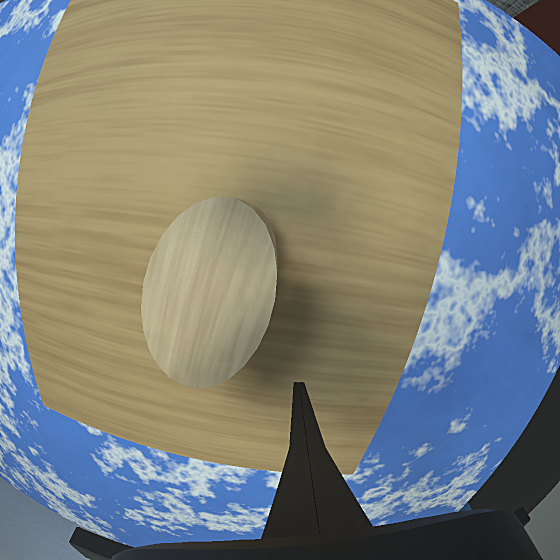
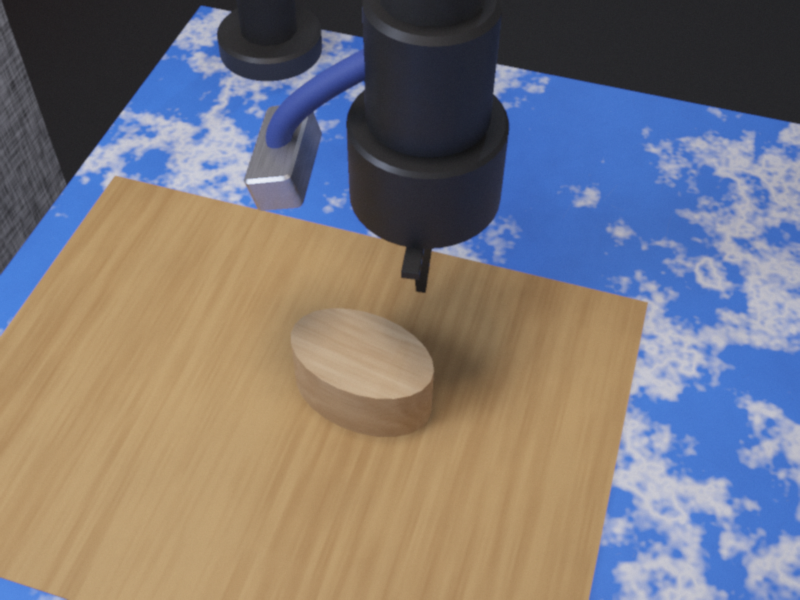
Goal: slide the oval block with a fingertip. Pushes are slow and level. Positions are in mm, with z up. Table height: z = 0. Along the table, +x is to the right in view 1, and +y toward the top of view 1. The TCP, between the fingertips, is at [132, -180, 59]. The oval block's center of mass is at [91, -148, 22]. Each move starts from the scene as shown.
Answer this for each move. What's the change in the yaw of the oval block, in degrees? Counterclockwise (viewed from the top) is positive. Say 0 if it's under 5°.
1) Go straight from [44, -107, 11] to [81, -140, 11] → 0
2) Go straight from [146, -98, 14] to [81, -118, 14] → 32
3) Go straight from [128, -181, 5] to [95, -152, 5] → 0
